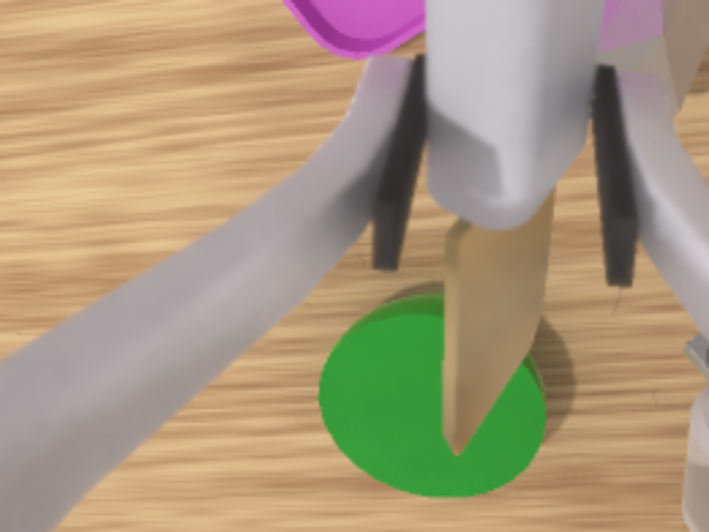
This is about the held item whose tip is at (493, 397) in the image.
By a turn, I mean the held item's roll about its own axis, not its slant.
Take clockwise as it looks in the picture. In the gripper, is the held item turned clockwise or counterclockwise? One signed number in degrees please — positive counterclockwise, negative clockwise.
-27.8
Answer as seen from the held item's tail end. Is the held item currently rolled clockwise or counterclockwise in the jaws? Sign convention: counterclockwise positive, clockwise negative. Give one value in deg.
-27.8
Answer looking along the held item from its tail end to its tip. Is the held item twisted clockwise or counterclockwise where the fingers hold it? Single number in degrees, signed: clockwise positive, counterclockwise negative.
27.8
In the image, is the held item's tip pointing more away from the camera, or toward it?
Away
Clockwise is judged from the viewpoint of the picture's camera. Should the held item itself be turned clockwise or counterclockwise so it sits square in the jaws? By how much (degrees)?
Counterclockwise, 27.8°
